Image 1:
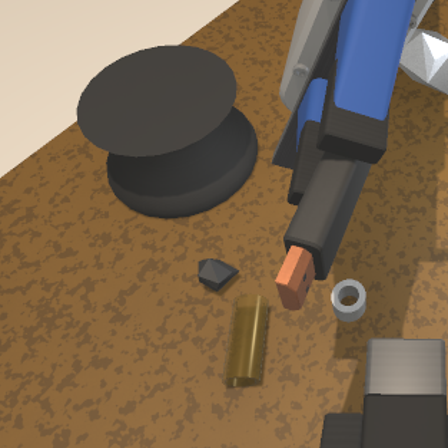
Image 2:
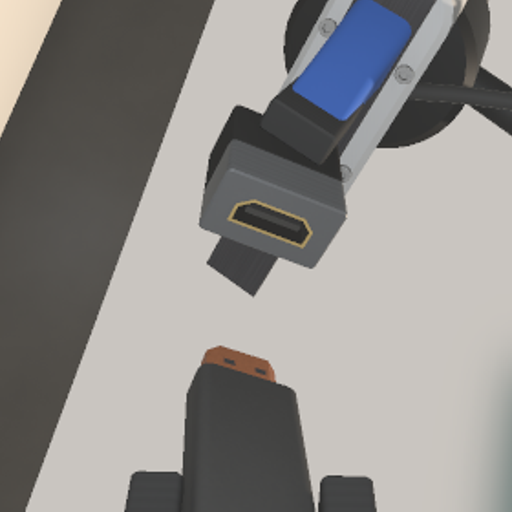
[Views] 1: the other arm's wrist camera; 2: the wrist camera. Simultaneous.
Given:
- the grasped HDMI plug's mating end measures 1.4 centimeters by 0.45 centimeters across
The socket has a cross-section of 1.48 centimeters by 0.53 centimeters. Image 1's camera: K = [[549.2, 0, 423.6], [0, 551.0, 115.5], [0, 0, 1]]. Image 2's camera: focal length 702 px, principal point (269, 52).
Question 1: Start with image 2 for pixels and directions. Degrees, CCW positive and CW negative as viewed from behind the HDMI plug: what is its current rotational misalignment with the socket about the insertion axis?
2.2°

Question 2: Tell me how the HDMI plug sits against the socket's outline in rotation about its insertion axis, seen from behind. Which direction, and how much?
Counterclockwise, 2.2 degrees

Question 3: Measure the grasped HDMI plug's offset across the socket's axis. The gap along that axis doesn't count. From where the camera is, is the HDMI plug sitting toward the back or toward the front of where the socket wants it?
back

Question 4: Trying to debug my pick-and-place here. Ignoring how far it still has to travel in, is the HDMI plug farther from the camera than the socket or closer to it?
Farther

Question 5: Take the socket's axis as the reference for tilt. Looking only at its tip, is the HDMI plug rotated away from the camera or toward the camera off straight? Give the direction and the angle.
Away from the camera, 13.9°

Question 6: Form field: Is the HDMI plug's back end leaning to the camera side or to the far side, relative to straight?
The back end leans 13.9° to the camera side.

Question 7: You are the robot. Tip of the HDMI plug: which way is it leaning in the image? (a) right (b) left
b

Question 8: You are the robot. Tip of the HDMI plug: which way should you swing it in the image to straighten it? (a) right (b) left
a
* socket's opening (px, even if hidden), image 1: (406, 357)
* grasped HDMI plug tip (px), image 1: (288, 298)
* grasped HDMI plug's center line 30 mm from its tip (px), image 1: (337, 186)
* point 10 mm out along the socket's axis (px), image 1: (407, 310)
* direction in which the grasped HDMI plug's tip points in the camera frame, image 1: [-0.25, 0.73, -0.64]
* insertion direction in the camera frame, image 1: [0.00, 0.77, -0.64]
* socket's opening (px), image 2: (272, 221)
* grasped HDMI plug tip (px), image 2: (239, 362)
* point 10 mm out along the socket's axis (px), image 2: (272, 258)
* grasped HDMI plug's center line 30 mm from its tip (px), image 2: (247, 489)
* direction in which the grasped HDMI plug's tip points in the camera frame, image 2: [-0.08, -0.21, 0.98]
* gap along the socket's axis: 10.2 mm
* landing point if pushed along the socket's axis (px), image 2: (242, 320)
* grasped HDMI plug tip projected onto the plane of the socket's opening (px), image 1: (280, 348)
